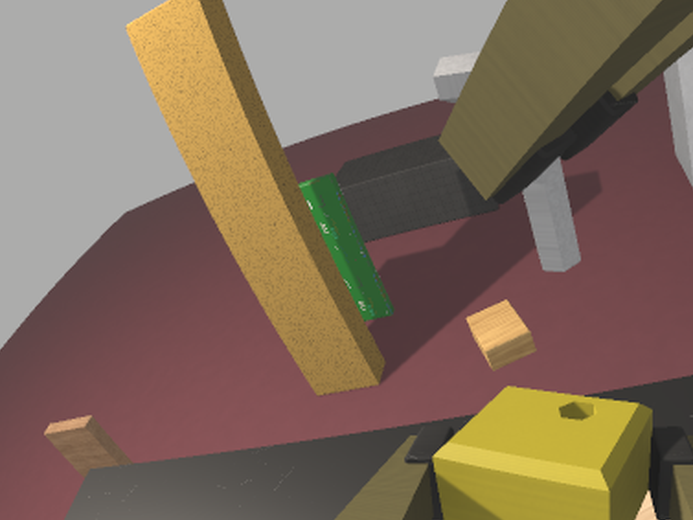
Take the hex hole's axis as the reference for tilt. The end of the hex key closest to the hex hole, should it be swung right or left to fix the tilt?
It should be swung left.

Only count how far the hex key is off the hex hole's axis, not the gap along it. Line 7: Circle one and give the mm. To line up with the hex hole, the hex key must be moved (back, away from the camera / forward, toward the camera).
Back, away from the camera, 4 mm

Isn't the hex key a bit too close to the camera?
Yes

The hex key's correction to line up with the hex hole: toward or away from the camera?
Away

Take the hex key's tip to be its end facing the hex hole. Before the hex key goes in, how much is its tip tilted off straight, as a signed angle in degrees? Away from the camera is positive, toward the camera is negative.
+20°

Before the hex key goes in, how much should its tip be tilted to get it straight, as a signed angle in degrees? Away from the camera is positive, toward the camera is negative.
-20°

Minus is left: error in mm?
-2 mm

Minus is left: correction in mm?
2 mm

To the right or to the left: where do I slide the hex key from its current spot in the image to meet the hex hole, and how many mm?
To the right, 2 mm
